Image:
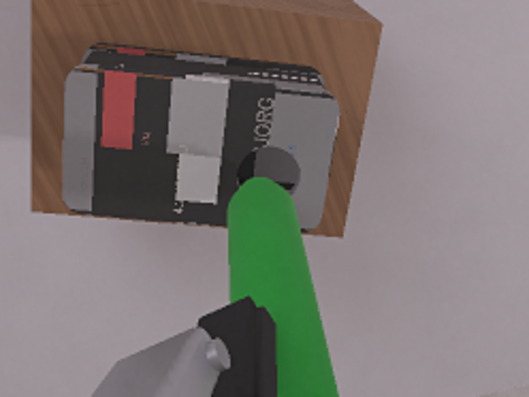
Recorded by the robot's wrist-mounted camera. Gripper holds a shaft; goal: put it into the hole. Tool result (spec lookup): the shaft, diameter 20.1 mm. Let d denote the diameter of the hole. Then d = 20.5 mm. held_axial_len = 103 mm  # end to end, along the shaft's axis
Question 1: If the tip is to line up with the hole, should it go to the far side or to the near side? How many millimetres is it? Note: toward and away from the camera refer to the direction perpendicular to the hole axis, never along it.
Near side, 1.2 mm
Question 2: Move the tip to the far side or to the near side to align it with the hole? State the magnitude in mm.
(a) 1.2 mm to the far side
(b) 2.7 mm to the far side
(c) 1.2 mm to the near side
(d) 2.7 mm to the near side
c
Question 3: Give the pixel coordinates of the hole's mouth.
(268, 176)
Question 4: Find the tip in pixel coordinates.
(259, 195)
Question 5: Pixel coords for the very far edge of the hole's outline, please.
(274, 204)
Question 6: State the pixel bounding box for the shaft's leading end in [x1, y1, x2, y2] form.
[238, 176, 279, 214]
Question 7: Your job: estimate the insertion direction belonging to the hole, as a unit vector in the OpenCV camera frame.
[-0.08, -0.39, 0.92]
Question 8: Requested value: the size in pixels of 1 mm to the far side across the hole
2.9
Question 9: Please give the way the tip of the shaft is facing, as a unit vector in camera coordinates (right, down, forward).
[-0.07, -0.41, 0.91]
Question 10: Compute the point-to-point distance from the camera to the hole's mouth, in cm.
23.1 cm
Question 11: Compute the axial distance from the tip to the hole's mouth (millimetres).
11.2 mm
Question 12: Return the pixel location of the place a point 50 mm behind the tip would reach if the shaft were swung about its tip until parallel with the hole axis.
(272, 275)
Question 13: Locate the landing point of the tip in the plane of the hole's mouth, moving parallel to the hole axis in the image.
(256, 182)
